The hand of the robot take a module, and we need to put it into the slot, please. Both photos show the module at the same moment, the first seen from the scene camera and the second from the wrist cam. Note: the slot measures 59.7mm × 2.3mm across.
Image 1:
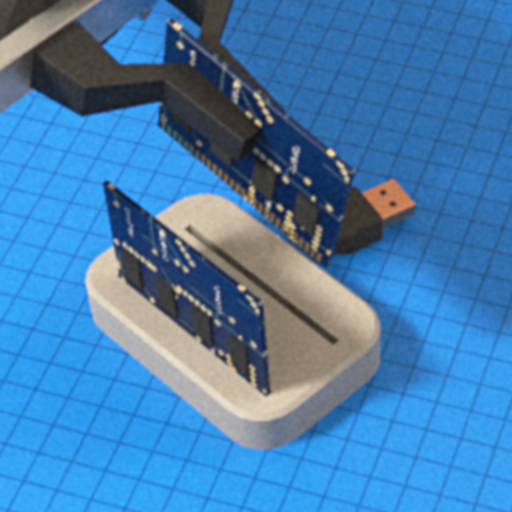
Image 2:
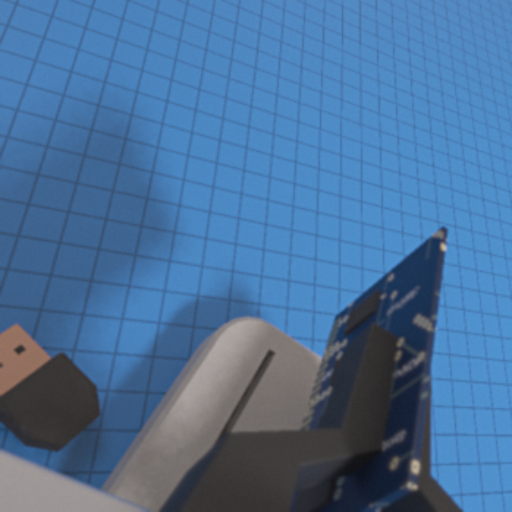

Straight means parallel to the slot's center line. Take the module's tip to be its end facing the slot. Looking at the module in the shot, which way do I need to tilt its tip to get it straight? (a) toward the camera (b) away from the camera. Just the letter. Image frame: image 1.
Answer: a
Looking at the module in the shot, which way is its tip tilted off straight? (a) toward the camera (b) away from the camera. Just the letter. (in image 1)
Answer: b
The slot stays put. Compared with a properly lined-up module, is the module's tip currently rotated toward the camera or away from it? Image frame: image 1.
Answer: The tip is rotated 11° away from the camera.
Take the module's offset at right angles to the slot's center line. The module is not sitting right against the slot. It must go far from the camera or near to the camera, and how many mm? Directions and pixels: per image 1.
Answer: Far from the camera, by 4.5 mm.
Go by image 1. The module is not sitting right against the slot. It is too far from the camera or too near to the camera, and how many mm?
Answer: Too near to the camera, by 4.5 mm.
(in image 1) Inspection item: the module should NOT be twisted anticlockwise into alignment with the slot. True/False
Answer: True
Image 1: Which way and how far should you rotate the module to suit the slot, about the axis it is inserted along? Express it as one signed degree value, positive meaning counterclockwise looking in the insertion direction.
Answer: -4°
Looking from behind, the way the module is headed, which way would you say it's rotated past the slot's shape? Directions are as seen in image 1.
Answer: Counterclockwise.
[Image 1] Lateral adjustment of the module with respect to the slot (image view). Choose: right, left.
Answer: Right
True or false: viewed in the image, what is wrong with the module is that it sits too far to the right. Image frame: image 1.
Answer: False
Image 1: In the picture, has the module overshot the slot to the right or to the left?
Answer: It has overshot to the left.
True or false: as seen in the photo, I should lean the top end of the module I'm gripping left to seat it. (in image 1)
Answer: True
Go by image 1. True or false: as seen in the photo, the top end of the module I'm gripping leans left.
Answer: False
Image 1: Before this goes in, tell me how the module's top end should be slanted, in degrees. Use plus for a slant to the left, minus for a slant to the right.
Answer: +8°
